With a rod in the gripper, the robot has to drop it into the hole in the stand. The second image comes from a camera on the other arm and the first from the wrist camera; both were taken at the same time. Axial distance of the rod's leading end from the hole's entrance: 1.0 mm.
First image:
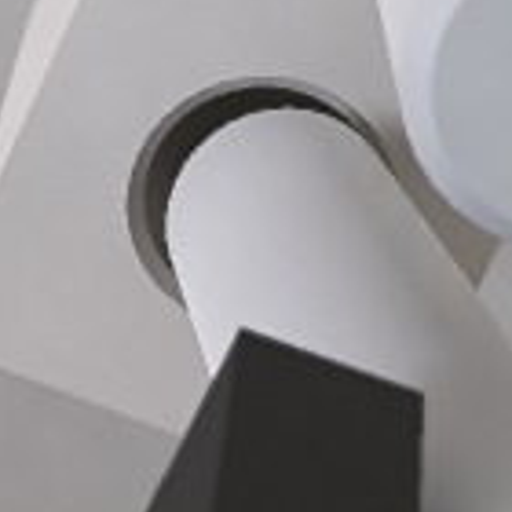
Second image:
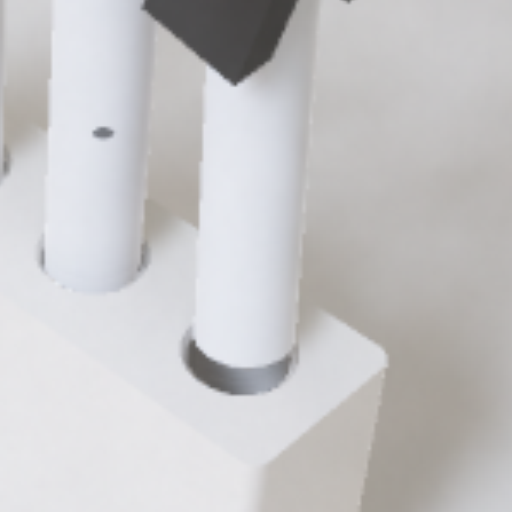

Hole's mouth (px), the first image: (262,204)
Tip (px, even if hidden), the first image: (279,215)
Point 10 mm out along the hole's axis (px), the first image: (264,271)
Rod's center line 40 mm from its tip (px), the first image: (423,493)
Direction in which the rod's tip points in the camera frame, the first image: [-0.24, -0.14, 0.96]
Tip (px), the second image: (244,342)
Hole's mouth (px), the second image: (239,352)
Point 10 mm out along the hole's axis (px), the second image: (246,298)
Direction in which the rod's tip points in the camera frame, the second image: [0.03, 0.79, 0.62]
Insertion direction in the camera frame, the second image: [0.00, 0.68, 0.73]
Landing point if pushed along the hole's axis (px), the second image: (243,347)
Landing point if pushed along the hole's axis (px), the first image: (278,209)

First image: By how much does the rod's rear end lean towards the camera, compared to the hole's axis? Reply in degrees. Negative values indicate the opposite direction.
+4

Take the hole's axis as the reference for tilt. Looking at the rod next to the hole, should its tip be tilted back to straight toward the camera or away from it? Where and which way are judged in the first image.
Its tip should be tilted back toward the camera.

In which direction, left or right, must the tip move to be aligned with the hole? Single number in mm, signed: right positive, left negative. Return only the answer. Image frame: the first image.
-0.9

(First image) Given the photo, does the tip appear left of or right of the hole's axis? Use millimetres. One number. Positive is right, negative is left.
+0.9

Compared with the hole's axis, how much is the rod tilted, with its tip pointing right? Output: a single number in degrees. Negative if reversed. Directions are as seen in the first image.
-8

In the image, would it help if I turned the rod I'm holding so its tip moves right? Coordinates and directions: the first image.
Yes

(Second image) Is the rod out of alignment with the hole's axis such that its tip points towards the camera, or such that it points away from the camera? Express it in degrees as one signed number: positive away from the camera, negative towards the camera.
-8

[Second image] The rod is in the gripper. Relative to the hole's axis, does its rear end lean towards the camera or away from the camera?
Away

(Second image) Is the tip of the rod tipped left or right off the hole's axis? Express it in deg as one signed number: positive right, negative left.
+3

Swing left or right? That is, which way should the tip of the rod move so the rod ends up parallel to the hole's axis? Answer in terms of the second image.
Left
